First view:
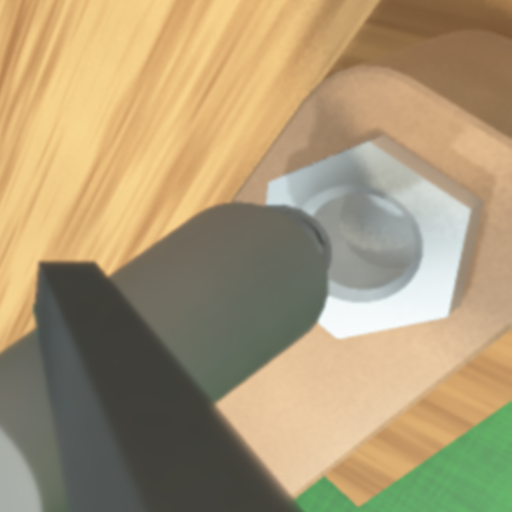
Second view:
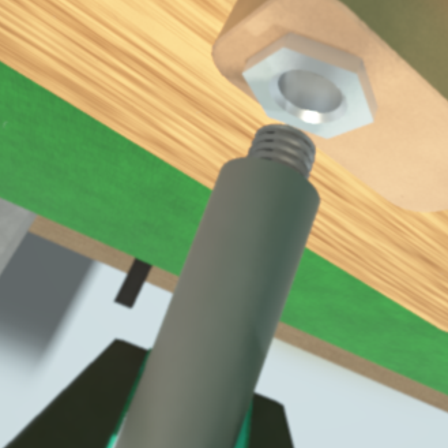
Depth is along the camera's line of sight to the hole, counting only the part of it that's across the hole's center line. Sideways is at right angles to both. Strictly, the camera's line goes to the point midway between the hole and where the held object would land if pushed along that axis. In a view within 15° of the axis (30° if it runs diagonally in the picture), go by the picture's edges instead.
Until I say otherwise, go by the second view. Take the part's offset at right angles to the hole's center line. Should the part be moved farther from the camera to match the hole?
No
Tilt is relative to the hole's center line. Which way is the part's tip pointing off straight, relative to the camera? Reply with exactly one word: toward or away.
away
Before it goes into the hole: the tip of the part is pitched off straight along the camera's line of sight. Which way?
Away from the lens
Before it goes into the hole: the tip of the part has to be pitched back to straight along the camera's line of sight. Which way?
Toward the lens
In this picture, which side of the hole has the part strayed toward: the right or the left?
It has strayed toward the left.
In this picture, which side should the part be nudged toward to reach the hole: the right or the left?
It should be nudged toward the right.
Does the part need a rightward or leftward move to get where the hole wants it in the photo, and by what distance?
Rightward, 0.9 mm
